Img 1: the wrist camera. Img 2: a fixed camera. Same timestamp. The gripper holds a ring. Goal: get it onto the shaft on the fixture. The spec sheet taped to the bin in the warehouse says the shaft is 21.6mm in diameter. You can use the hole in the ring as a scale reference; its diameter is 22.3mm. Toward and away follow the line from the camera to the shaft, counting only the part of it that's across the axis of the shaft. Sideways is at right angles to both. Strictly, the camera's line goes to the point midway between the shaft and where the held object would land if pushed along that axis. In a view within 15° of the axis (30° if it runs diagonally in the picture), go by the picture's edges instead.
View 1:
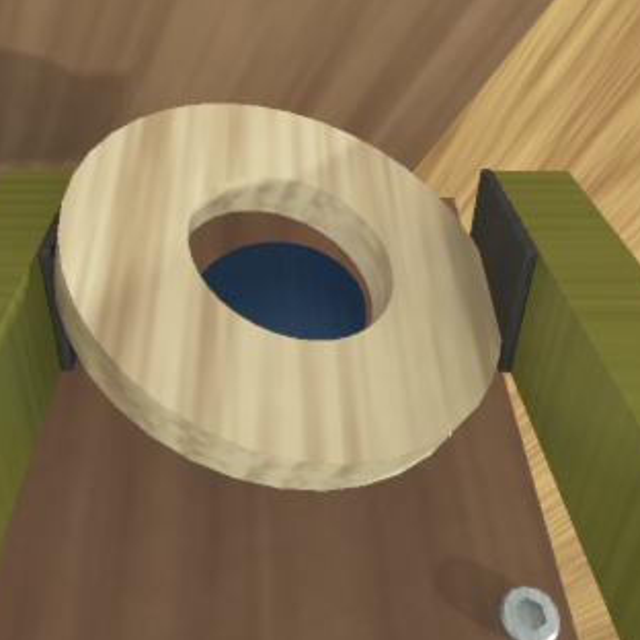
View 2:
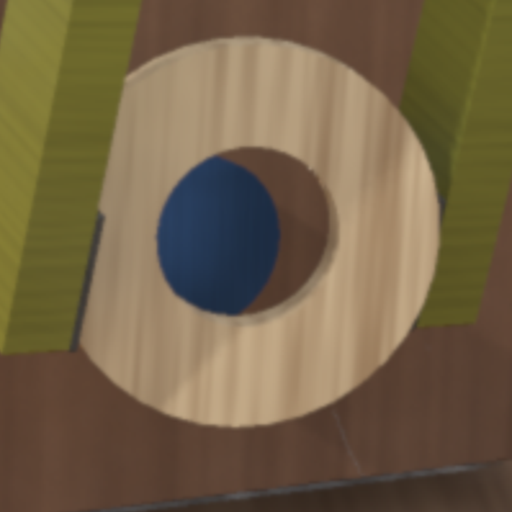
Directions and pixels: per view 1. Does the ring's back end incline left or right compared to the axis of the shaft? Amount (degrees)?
Right, 16 deg
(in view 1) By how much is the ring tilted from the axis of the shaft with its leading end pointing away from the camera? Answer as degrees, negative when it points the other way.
-1
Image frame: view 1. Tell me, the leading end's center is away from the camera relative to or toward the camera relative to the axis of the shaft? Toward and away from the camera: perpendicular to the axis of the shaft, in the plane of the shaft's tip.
Toward
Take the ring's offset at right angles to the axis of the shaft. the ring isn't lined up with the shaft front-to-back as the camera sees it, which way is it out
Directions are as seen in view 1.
forward, toward the camera
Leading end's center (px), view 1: [277, 285]
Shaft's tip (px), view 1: [277, 307]
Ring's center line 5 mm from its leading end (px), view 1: [291, 255]
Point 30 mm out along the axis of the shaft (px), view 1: [284, 101]
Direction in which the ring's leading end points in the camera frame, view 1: [-0.28, 0.63, 0.72]
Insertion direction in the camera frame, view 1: [-0.01, 0.65, 0.76]
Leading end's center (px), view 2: [239, 227]
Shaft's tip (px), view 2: [201, 244]
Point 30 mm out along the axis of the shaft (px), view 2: [319, 295]
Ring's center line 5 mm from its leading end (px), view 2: [247, 236]
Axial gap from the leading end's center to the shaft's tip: 8.8 mm
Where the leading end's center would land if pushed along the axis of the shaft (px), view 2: [205, 213]
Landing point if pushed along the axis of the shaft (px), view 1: [275, 333]
